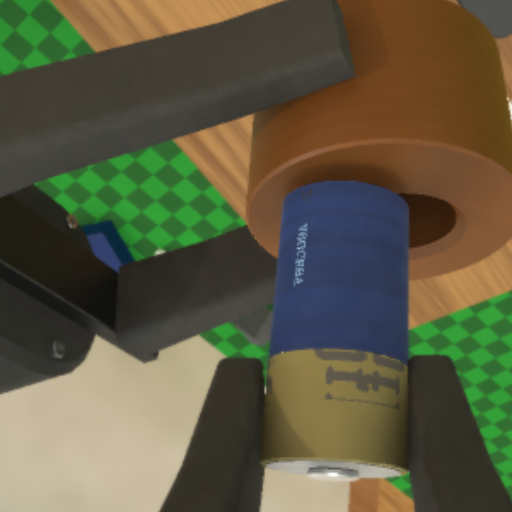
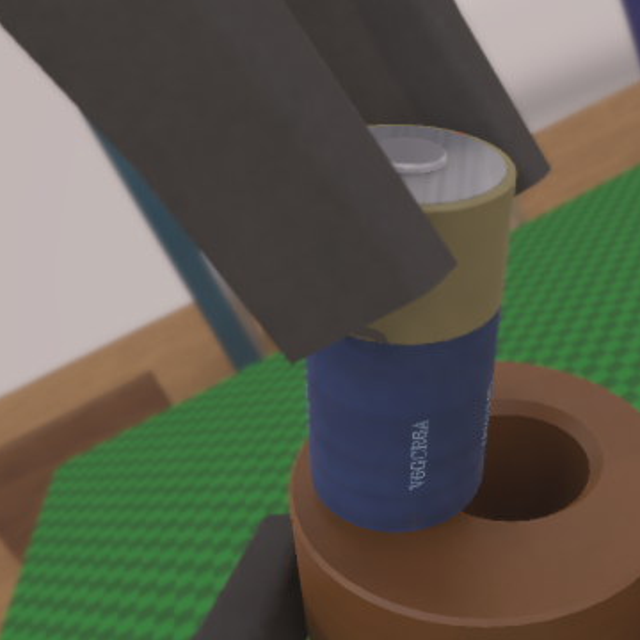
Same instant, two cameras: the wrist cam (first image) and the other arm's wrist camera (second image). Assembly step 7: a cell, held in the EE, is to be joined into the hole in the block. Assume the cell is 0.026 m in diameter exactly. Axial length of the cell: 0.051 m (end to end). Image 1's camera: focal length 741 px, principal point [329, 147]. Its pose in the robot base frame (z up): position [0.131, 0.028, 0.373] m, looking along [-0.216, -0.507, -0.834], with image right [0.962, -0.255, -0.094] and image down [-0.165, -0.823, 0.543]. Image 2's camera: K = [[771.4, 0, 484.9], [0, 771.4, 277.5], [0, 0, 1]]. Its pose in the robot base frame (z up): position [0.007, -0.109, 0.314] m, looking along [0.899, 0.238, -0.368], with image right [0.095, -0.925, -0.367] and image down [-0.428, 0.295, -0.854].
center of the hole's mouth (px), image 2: [508, 453]
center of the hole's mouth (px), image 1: [398, 229]
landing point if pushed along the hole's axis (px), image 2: [398, 479]

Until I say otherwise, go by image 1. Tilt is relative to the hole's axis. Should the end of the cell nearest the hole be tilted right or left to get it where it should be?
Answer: left
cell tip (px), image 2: [397, 466]
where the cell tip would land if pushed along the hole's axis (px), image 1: [345, 196]
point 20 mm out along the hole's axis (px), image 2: [510, 347]
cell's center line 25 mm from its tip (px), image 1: [340, 327]
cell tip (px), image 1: [345, 207]

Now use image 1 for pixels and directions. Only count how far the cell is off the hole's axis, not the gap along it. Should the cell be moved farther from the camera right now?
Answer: Yes

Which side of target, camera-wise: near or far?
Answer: Near.

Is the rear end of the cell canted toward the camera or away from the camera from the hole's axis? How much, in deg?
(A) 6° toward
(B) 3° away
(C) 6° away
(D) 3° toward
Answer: C
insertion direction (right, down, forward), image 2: [0.00, 0.90, 0.44]
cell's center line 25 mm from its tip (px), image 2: [402, 332]
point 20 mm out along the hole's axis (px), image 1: [403, 313]
